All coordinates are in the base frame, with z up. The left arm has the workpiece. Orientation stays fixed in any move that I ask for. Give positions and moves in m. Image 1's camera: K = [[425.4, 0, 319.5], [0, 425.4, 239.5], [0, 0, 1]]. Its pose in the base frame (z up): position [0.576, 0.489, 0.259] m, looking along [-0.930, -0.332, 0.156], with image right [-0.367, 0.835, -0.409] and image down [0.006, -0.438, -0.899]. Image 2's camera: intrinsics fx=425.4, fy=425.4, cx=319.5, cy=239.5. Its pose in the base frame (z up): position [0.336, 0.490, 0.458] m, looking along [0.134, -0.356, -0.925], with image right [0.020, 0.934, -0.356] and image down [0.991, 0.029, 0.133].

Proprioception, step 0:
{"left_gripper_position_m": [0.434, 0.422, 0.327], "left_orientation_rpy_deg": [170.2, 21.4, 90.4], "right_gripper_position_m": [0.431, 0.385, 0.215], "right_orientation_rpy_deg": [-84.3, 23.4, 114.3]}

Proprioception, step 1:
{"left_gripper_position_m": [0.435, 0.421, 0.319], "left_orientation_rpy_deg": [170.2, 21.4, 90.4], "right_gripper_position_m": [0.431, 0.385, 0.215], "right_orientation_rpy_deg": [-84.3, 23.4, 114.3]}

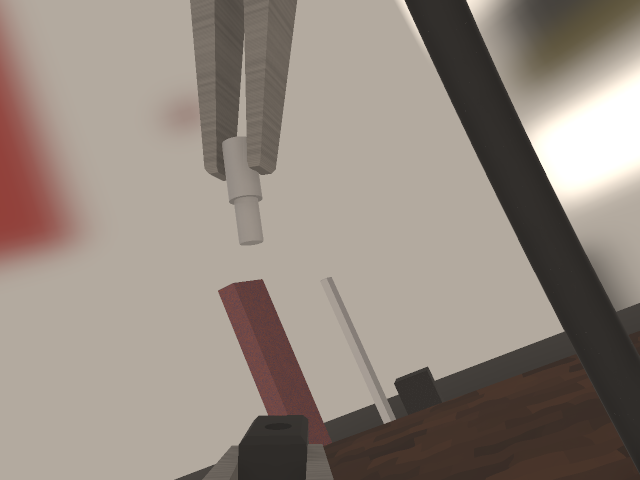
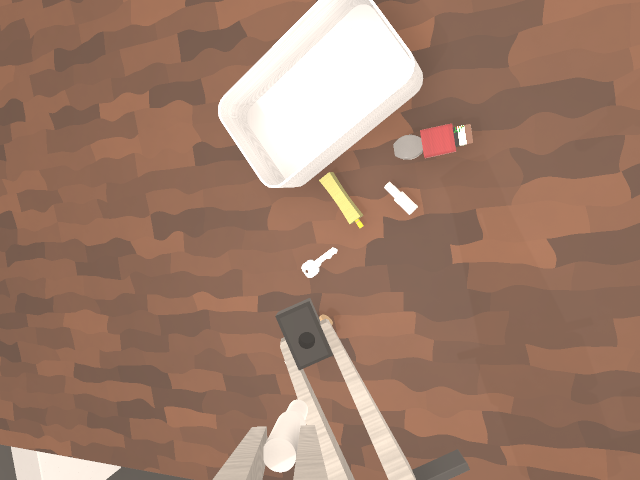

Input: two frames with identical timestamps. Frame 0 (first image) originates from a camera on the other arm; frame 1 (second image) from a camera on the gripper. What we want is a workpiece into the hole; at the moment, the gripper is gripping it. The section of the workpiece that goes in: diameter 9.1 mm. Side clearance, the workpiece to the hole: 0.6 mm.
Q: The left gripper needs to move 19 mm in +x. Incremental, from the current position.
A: [0.019, 0.000, 0.000]

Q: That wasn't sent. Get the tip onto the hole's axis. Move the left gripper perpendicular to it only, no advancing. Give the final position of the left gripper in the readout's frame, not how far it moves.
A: [0.418, 0.422, 0.315]
